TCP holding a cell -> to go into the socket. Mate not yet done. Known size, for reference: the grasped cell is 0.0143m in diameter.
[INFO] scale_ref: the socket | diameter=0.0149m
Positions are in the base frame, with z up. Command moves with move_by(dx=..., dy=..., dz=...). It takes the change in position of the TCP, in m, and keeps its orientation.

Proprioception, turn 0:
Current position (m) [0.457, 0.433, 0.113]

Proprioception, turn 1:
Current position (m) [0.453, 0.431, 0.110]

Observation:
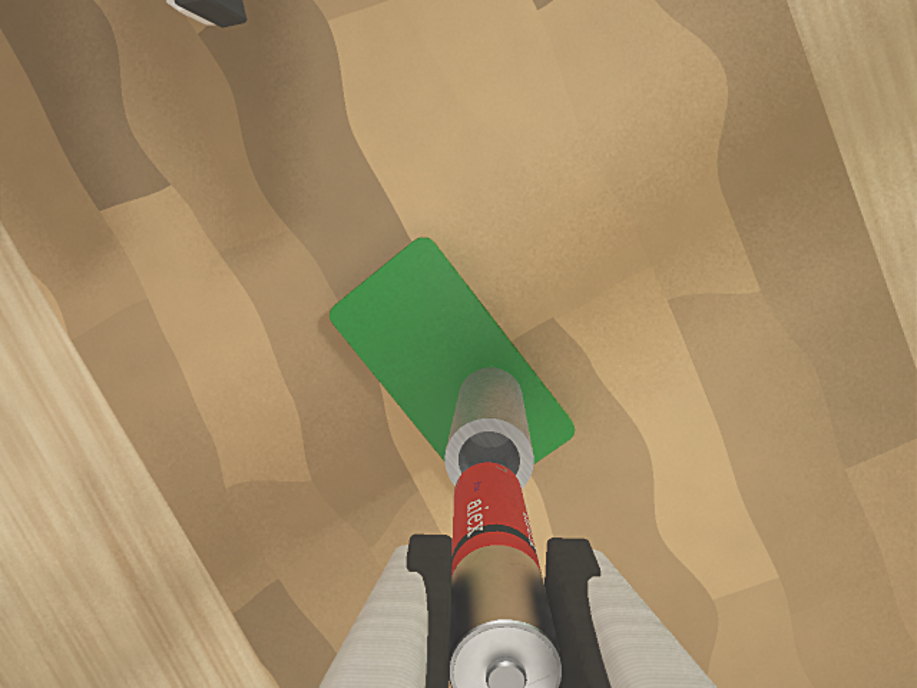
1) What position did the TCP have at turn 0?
[0.457, 0.433, 0.113]
